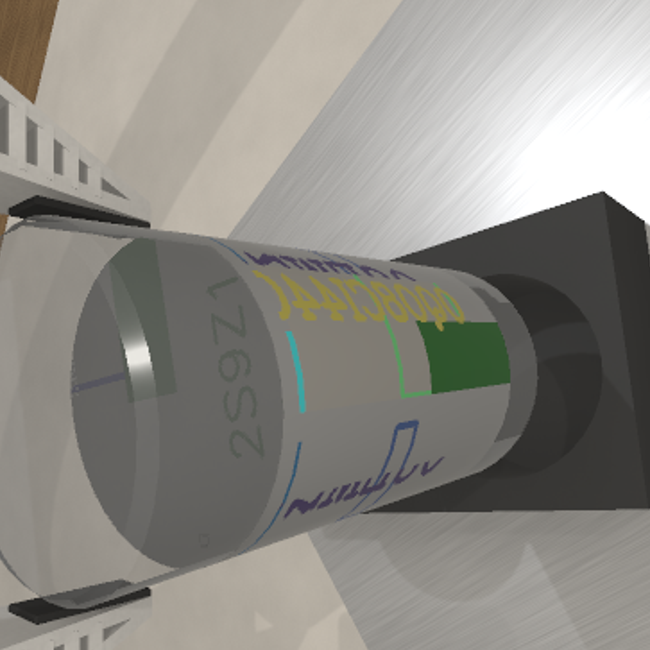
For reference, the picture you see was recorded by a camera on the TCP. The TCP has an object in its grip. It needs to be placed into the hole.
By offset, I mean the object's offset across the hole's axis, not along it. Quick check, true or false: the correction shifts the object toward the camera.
True

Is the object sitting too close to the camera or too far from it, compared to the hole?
Too far

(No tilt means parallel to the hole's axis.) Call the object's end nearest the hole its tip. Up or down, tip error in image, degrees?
Up 5°

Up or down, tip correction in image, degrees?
Down 5°

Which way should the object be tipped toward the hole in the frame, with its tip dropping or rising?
dropping
